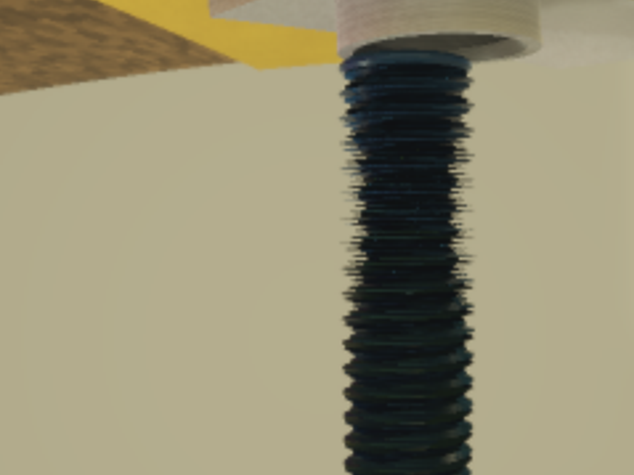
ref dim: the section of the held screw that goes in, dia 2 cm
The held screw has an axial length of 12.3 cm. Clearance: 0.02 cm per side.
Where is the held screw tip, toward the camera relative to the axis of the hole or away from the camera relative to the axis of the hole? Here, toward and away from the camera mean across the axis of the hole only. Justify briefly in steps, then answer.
Tip at (405, 61), hole at (440, 50)
Gap along the axis ≈ 0.4 mm
Pushed straight in, it lands at (405, 58)
Its miss has a component of 6.0 px away from the camera
Scale that way ≈ 1.21 px/mm
Offset = 6.0 / 1.21 = 5.0 mm
Final answer: away
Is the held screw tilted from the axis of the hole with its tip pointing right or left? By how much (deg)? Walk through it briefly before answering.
Tip at (405, 61)
50 mm back along its center line: (408, 401)
If it were straight, that would be at (419, 401)
The difference has a component of 10.6 px left
At about 6.73 px/mm, that's 10.6 / 6.73 = 1.6 mm
Its tail end leans asin(1.6 / 50) = 2° that way, so its tip points right
Final answer: right, 2°
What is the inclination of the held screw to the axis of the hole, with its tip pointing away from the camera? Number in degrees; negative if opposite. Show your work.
If it were straight, the held screw would be seen about 80° from end-on
It's seen about 80° from end-on
Its tail end leans 80 - 80 = 0°
Final answer: 0
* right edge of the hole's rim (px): (512, 48)
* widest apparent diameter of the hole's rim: 146 px
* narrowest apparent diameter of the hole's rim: 26 px
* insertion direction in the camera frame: [-0.04, -0.99, -0.14]
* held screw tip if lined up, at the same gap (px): (440, 53)
